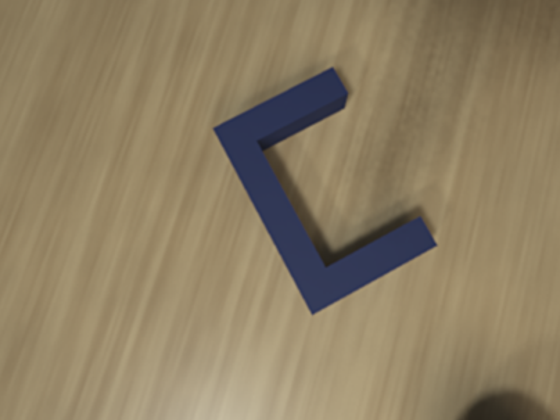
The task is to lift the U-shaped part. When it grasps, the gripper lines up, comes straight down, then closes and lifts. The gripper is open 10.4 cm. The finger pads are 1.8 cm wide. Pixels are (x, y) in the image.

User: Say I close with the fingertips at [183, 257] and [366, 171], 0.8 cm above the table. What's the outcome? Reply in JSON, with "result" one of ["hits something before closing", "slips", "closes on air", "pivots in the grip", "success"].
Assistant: {"result": "success"}
